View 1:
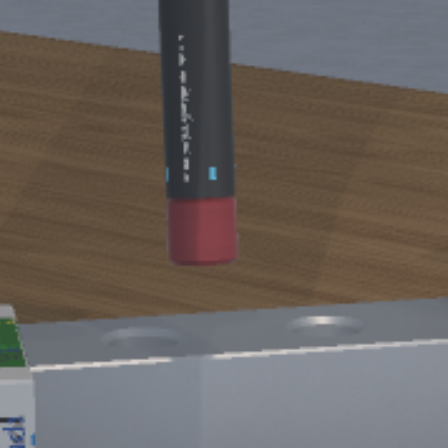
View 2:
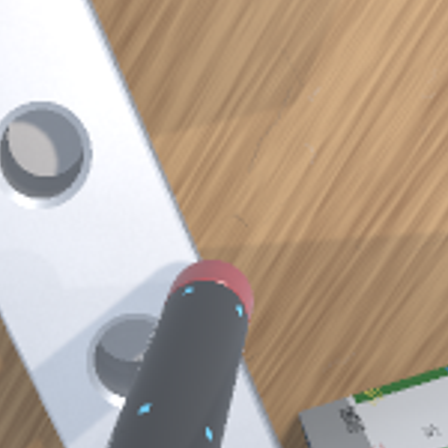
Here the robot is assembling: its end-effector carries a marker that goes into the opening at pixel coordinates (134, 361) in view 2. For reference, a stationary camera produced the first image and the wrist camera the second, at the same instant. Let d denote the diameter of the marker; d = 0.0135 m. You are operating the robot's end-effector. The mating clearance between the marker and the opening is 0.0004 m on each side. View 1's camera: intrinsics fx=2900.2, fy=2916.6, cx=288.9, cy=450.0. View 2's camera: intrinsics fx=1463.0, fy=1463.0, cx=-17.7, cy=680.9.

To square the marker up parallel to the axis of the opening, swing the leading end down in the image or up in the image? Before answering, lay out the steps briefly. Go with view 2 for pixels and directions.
Leading end at (211, 300)
50 mm back along its center line: (176, 409)
If it were straight, that would be at (235, 386)
The difference has a component of 25.6 px down in the image
At about 7.55 px/mm, that's 25.6 / 7.55 = 3.4 mm
Its back end leans asin(3.4 / 50) = 4° that way, so its leading end points up in the image
=> down
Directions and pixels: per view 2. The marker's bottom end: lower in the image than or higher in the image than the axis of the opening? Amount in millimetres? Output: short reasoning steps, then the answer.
Leading end at (211, 300), opening at (134, 361)
Gap along the axis ≈ 18.3 mm
Pushed straight in, it lands at (204, 276)
Its miss has a component of 86.2 px up in the image
Scale that way ≈ 5.8 px/mm
Offset = 86.2 / 5.8 = 14.9 mm
=> higher, 14.9 mm
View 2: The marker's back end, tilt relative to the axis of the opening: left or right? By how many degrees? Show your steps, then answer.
Leading end at (211, 300)
50 mm back along its center line: (176, 409)
If it were straight, that would be at (235, 386)
The difference has a component of 56.3 px left
At about 7.75 px/mm, that's 56.3 / 7.75 = 7.3 mm
Its back end leans asin(7.3 / 50) = 8° that way, so its leading end points right
=> left, 8°
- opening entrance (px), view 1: (143, 338)
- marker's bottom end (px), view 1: (203, 263)
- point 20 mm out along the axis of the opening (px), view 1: (142, 239)
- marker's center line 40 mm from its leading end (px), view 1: (195, 53)
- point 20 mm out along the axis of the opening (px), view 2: (136, 393)
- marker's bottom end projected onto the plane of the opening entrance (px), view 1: (203, 356)
